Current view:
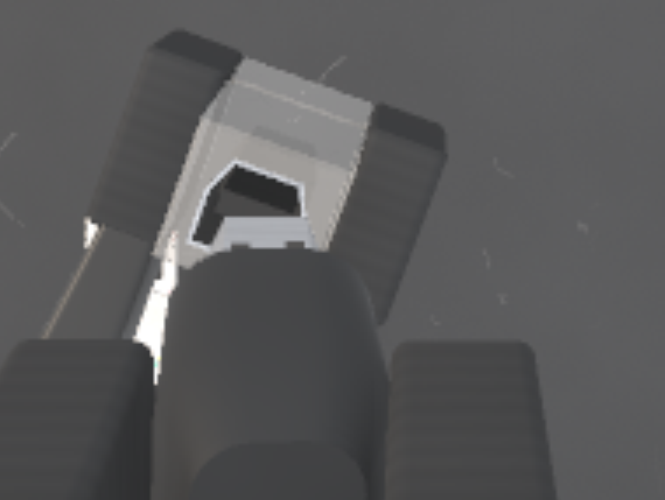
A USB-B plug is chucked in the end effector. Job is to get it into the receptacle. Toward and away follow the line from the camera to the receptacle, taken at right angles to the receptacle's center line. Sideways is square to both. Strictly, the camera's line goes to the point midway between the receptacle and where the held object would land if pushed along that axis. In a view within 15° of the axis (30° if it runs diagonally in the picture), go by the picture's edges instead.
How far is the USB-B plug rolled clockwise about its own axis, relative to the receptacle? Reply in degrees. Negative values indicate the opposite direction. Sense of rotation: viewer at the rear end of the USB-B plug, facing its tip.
-17.3
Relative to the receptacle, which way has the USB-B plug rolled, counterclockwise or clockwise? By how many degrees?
counterclockwise, 17.3°
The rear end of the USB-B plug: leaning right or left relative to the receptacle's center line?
right
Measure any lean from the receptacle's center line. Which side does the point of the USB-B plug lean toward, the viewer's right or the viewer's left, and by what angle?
The viewer's left, 9.8°
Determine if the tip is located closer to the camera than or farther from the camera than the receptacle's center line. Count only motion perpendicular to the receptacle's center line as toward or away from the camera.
closer
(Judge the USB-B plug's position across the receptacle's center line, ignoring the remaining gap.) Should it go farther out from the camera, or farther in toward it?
Farther out from the camera, 4.6 mm.
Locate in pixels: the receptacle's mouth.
[252, 216]
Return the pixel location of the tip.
[264, 264]
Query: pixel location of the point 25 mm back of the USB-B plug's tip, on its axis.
[274, 464]
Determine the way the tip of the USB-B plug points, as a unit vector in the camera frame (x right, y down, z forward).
[-0.14, -0.16, 0.98]
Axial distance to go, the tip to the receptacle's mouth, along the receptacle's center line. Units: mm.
18.8 mm
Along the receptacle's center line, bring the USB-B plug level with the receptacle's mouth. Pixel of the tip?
[298, 179]
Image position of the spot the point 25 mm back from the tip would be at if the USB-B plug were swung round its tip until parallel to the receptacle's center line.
[189, 452]
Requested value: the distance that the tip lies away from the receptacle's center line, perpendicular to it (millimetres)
5.1 mm
